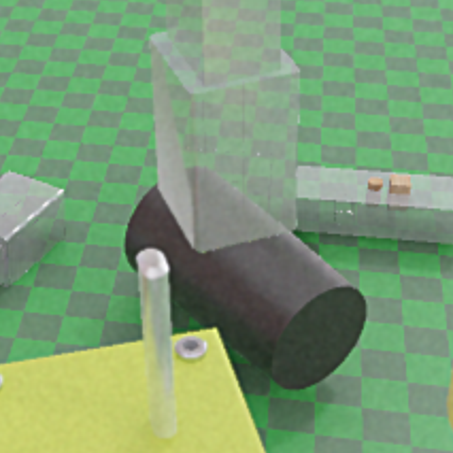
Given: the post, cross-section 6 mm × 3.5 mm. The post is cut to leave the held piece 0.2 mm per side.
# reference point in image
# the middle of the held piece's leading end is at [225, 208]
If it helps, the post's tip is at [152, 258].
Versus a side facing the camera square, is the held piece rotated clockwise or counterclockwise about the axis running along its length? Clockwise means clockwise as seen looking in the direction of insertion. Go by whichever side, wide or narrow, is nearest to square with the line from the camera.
Counterclockwise
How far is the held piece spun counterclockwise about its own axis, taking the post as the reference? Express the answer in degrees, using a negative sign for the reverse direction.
6
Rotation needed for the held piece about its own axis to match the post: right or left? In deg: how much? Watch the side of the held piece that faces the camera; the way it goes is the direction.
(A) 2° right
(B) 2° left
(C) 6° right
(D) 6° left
D
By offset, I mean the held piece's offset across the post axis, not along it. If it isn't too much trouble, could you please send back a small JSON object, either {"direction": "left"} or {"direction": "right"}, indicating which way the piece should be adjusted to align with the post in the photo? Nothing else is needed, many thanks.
{"direction": "left"}
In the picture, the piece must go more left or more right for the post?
More left
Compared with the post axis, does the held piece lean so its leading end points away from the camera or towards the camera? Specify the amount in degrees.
0°
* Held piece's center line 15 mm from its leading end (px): [223, 108]
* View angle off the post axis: 52°
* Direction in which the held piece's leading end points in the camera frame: [0.11, 0.81, 0.57]
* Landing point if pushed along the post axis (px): [226, 254]
